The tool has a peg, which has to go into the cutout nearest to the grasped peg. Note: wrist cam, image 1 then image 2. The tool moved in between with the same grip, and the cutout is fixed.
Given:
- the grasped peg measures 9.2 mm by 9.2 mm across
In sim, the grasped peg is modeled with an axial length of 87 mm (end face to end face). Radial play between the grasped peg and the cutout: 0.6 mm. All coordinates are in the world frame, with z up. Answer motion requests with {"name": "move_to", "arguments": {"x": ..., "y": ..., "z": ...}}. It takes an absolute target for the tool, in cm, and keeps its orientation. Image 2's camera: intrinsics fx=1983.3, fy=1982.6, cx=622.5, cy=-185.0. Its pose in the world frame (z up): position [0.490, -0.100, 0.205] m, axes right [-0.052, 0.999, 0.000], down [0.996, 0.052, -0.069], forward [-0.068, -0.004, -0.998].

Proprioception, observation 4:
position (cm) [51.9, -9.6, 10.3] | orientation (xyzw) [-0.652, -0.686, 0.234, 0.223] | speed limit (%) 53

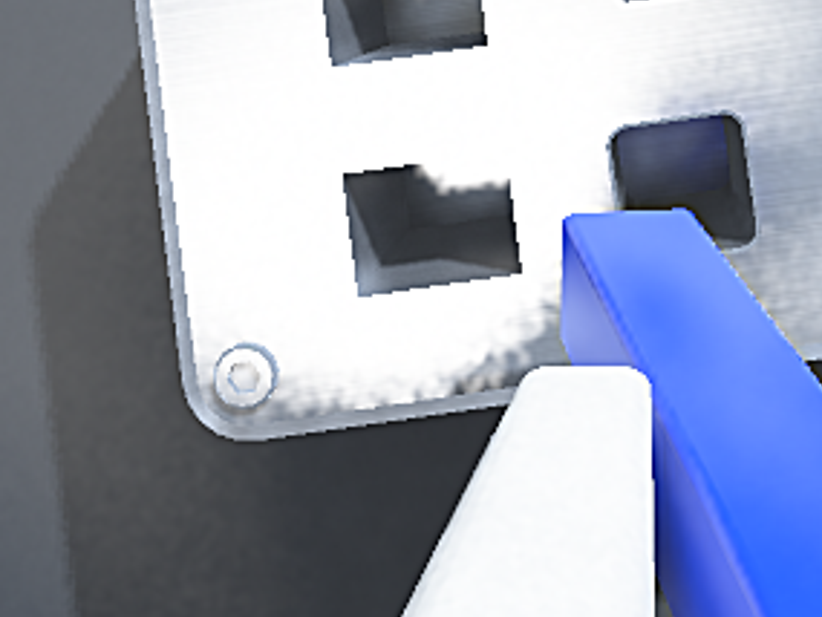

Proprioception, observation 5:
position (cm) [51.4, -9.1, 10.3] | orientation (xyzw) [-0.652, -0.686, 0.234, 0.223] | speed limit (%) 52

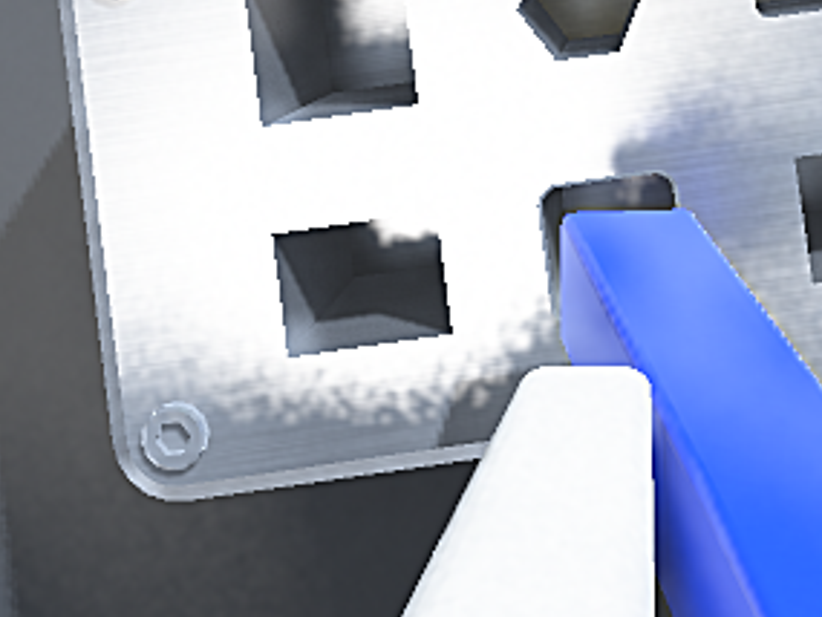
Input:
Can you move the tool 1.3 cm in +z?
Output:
{"name": "move_to", "arguments": {"x": 51.4, "y": -9.1, "z": 11.6}}

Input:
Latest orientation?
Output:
[-0.652, -0.686, 0.234, 0.223]
